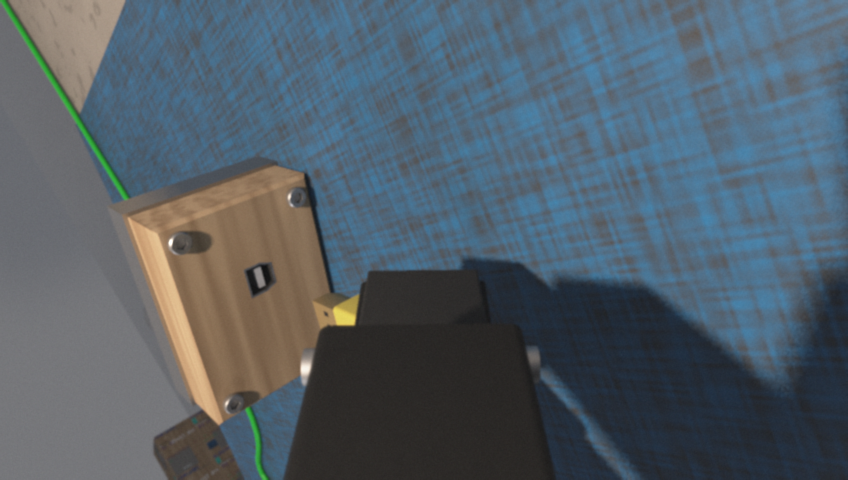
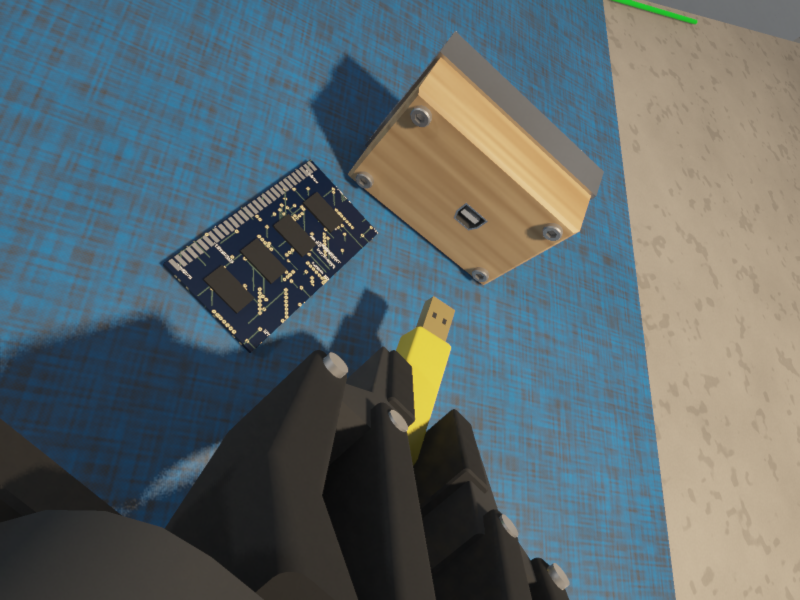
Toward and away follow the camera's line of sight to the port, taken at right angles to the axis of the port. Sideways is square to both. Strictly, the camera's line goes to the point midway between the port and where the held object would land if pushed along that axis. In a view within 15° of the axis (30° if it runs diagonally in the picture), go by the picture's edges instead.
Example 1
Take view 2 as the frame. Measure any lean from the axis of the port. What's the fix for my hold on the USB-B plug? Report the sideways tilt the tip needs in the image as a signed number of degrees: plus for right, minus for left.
6°
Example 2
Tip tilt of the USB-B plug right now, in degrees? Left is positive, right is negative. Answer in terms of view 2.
+6°
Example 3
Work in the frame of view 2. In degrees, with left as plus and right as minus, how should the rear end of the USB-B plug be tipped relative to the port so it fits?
+6°
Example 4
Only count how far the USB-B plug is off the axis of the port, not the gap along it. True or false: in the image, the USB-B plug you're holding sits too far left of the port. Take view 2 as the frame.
False
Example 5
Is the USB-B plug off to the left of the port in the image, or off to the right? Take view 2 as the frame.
It's off to the right.
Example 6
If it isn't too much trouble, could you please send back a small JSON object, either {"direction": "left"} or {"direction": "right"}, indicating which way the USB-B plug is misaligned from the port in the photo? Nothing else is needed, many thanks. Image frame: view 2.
{"direction": "right"}
